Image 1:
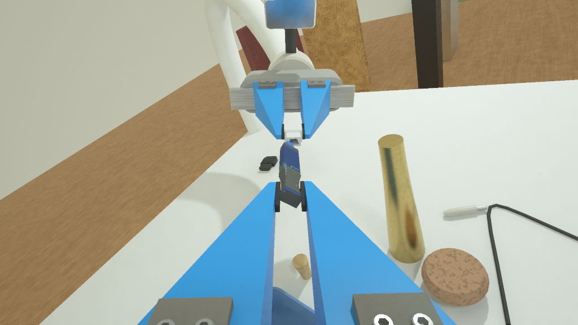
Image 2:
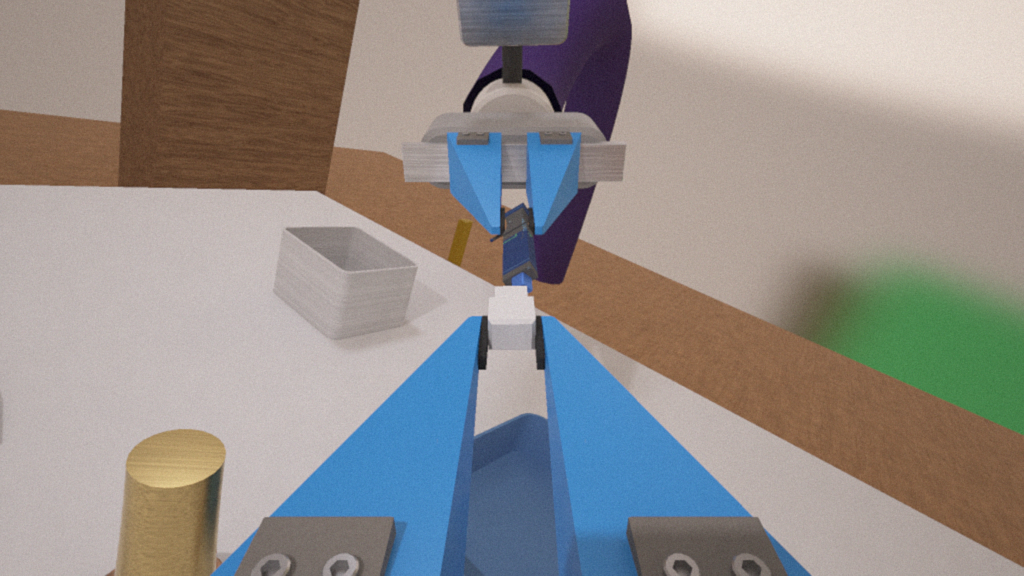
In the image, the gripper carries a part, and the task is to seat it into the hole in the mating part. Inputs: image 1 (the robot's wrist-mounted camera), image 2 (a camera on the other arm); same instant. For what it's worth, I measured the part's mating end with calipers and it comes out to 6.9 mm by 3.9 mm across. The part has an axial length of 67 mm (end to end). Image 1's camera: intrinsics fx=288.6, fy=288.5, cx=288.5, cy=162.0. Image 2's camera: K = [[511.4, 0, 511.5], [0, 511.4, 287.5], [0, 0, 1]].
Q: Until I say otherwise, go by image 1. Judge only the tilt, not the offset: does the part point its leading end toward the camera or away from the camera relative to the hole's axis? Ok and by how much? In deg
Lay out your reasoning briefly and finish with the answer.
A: If it were straight, the part would be seen about 25° from end-on
It's seen about 22° from end-on
Its rear end leans 25 - 22 = 3° toward the camera, so its leading end points away from the camera
Answer: 3 degrees away
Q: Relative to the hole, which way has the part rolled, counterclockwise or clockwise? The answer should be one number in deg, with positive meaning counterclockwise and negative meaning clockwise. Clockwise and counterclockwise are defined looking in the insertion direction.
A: -32
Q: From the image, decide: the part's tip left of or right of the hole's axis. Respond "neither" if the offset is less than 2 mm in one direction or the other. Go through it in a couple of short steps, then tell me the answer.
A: Leading end at (289, 144), hole at (293, 141)
Gap along the axis ≈ 3.5 mm
Pushed straight in, it lands at (289, 142)
Its miss has a component of 4.6 px left
Scale that way ≈ 1.46 px/mm
Offset = 4.6 / 1.46 = 3.2 mm
Answer: Left
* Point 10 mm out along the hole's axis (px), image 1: (294, 148)
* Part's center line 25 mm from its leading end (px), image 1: (289, 160)
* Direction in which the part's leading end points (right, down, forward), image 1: [-0.01, -0.43, 0.90]
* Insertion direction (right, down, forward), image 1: [-0.01, -0.48, 0.88]
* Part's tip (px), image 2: (520, 291)
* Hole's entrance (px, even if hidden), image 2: (510, 295)
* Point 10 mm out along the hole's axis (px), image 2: (510, 282)
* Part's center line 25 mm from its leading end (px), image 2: (519, 257)
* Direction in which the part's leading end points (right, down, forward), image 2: [0.01, 0.49, -0.87]
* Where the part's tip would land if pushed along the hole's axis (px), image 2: (521, 296)
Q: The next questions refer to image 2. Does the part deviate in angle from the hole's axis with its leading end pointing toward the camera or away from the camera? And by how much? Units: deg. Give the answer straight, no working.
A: 3 degrees away
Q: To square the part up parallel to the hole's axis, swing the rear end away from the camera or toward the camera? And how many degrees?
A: 3 degrees away
